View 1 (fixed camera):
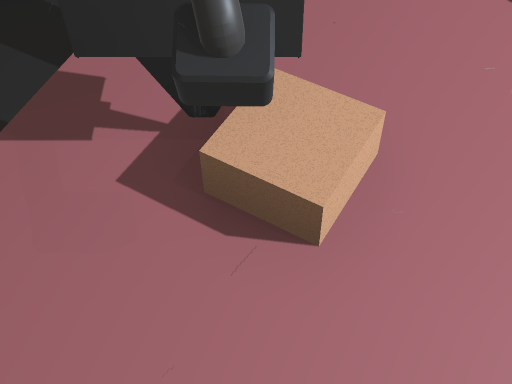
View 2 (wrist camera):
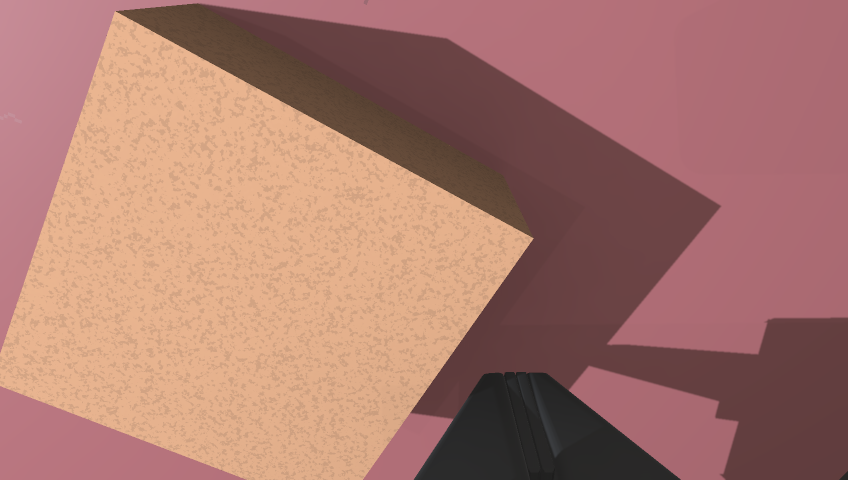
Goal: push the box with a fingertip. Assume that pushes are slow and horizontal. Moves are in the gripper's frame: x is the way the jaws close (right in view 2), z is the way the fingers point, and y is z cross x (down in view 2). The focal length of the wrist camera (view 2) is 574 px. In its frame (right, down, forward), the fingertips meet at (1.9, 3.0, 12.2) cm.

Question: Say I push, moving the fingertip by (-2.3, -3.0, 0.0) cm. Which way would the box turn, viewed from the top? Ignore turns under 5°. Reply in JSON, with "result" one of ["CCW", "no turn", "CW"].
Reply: {"result": "CCW"}

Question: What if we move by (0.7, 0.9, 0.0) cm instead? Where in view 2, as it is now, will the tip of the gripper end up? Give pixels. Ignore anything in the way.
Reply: (543, 411)
